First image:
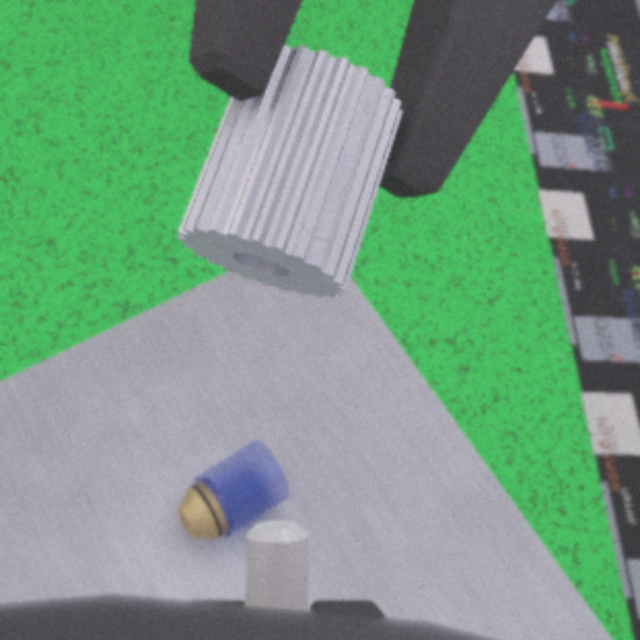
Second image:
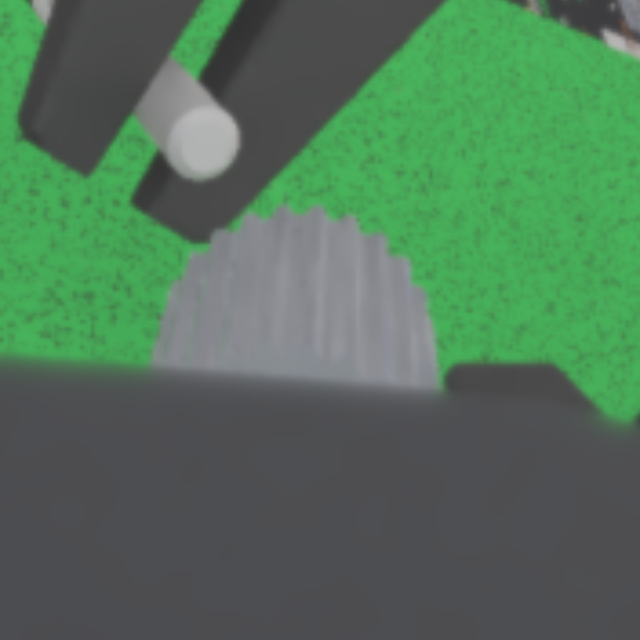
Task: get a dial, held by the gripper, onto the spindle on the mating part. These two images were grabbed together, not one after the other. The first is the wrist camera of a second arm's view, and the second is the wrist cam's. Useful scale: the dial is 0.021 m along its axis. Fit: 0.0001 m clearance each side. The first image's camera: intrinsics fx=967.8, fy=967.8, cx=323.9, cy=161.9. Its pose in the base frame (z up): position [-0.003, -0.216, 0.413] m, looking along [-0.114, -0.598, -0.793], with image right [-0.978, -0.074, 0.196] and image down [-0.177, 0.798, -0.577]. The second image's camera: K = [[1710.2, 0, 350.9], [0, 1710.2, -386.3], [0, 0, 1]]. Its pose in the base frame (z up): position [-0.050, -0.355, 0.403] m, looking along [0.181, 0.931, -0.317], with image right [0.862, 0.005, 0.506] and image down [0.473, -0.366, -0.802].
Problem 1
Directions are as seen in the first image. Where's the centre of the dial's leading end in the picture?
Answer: x=260, y=264

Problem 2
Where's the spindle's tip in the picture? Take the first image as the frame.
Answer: x=277, y=525

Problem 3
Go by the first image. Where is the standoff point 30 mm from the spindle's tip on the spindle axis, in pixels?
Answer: x=279, y=209

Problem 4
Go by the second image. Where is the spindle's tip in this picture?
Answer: x=206, y=146

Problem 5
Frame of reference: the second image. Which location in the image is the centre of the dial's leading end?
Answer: x=297, y=340

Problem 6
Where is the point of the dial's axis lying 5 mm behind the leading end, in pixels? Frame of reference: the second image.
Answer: x=294, y=374

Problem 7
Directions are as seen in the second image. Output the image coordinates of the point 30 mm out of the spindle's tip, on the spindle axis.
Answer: x=339, y=299

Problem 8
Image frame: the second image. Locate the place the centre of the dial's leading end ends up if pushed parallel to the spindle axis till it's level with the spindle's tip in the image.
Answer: x=194, y=207

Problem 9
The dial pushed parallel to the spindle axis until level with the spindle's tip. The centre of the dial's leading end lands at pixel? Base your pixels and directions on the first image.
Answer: x=258, y=515

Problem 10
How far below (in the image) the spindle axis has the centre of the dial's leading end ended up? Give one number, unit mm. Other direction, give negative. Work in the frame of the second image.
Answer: 4.8

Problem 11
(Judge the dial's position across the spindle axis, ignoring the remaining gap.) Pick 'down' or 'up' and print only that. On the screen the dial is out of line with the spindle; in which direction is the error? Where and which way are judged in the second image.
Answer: down

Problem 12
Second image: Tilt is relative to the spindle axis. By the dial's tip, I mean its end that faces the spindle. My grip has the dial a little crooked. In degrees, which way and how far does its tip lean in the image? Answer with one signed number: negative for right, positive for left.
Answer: -21°

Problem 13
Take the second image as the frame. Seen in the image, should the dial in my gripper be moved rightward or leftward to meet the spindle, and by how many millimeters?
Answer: Rightward, 1.0 mm

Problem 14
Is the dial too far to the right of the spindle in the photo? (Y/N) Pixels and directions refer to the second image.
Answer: N
